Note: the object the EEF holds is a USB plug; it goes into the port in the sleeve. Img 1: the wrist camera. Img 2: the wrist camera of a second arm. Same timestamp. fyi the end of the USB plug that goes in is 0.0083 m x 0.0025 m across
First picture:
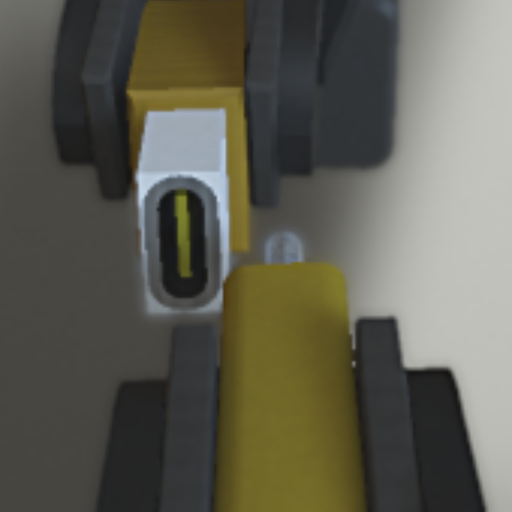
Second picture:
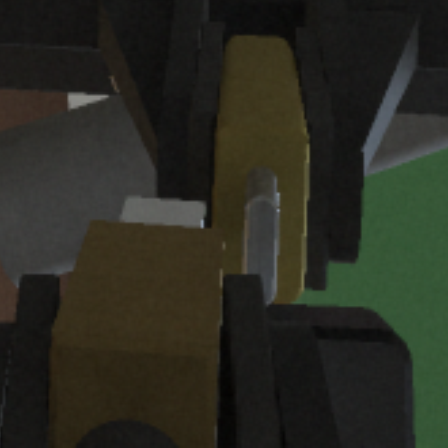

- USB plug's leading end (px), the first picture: (284,280)
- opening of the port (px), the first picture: (182,244)
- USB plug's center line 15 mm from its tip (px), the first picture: (289,455)
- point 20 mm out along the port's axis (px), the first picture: (159,476)
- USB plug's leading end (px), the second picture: (260,252)
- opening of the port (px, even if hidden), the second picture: (162,277)
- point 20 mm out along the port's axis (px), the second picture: (179,180)
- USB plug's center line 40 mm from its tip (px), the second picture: (256,101)
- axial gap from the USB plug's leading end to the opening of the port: 0.27 cm
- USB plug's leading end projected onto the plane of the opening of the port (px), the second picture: (261,268)
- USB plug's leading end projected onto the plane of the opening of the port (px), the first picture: (284,255)
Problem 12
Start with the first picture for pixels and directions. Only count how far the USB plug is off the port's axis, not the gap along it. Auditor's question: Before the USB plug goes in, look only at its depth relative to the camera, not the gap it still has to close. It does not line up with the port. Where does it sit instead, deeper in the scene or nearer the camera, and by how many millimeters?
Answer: Deeper in the scene, 0.8 mm
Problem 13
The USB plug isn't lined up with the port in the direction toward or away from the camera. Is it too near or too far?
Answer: Too far
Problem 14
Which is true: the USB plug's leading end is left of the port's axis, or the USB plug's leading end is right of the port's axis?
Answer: right
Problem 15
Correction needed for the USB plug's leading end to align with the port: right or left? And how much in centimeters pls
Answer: left, 0.71 cm
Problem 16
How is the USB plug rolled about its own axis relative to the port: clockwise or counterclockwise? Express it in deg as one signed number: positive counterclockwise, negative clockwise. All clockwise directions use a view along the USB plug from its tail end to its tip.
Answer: 0.0
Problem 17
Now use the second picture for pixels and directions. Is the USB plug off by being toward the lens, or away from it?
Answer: Toward the lens, 1.5 mm.
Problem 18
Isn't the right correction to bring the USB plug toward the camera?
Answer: No
